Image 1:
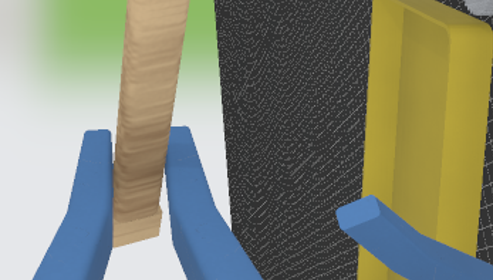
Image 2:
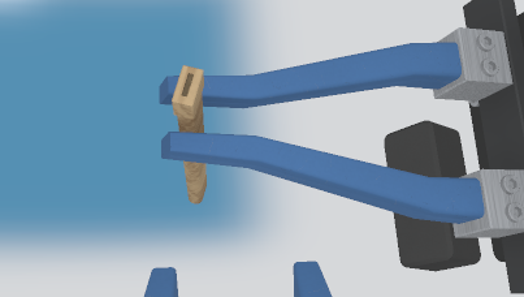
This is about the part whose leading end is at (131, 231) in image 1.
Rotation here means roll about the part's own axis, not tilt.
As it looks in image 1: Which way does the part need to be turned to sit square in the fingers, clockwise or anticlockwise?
clockwise

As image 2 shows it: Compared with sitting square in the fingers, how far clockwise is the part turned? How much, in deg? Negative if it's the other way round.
18

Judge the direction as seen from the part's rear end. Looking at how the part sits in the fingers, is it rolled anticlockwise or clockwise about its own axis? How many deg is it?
anticlockwise, 18 degrees

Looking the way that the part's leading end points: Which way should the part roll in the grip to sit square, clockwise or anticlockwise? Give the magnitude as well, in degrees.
clockwise, 18 degrees
